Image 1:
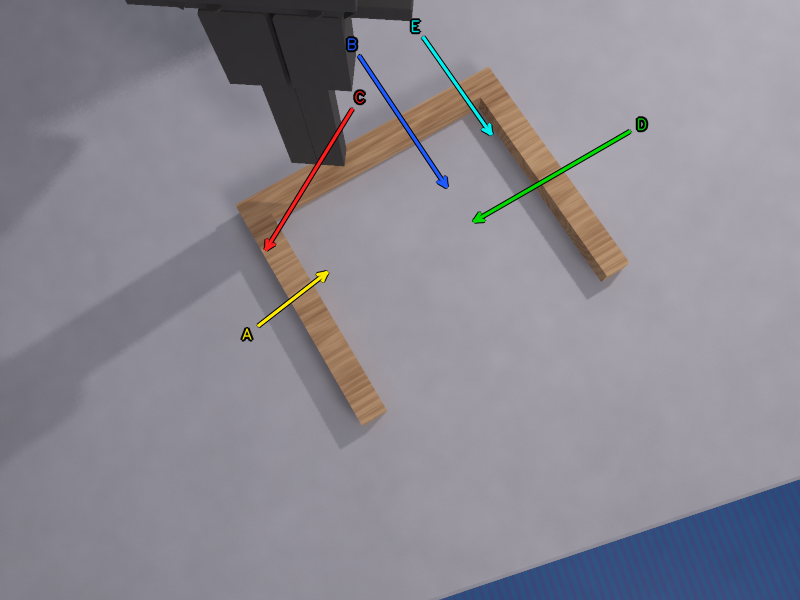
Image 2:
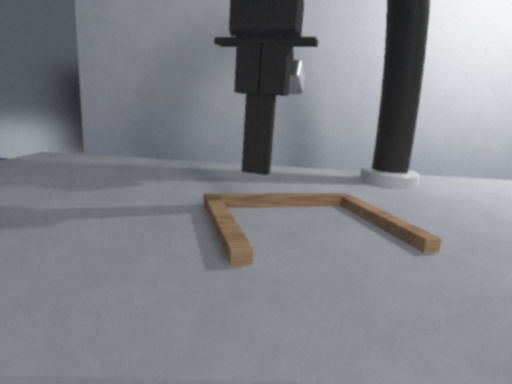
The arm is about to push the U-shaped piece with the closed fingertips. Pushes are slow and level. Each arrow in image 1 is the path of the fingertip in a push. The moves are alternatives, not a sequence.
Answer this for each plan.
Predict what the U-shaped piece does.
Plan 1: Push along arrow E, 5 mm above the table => It slides, and turns clockwise by about 15° (seen from above).
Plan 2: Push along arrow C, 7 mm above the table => It slides, and turns counterclockwise by about 15° (seen from above).
